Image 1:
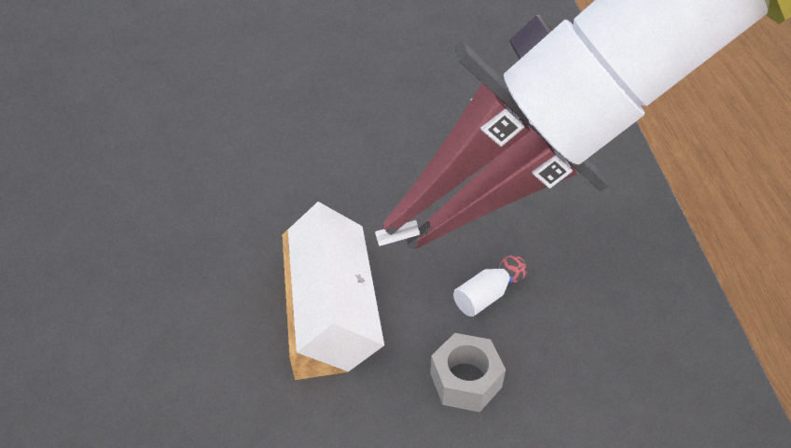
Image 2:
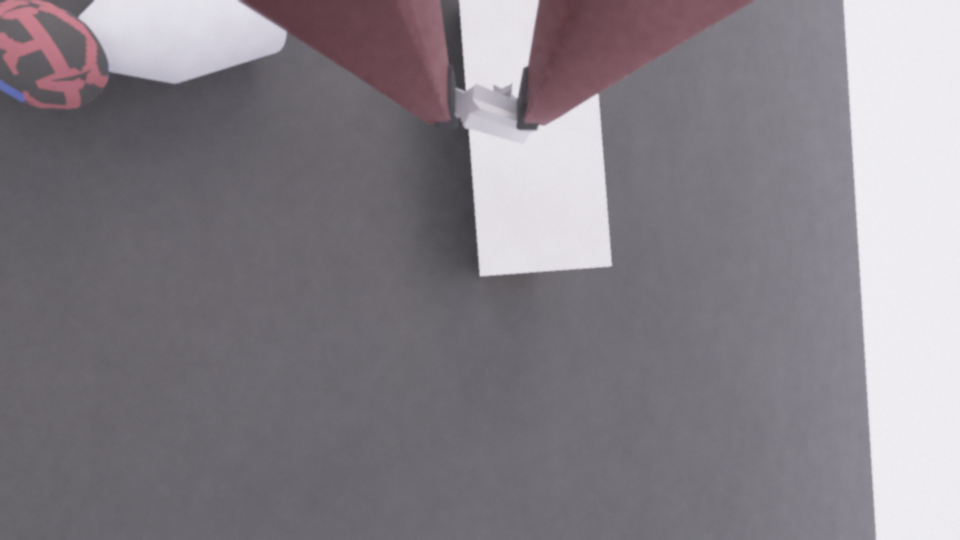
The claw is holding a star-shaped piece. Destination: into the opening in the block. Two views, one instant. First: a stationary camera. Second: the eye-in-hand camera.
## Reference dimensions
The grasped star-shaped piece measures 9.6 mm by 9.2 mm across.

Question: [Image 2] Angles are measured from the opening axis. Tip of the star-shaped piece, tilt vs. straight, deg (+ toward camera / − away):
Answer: -11°
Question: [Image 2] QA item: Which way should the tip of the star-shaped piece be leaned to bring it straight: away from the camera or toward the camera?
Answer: The tip should be leaned 11° toward the camera.
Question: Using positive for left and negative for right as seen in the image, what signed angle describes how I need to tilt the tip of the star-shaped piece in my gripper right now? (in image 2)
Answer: 33°
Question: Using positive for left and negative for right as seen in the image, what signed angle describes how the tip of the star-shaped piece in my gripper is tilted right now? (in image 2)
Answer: -33°
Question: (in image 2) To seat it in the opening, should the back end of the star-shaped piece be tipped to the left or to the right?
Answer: right
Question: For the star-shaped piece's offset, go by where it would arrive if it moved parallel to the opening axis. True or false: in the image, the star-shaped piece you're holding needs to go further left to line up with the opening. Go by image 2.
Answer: True
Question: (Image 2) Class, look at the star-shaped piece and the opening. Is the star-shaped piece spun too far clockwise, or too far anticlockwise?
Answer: clockwise
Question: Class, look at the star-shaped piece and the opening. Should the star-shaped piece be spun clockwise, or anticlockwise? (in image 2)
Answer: anticlockwise
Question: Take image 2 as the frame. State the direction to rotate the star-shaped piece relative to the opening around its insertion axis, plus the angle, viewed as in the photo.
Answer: counterclockwise, 7°
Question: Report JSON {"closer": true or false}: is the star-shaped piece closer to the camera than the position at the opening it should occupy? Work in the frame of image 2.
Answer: {"closer": true}
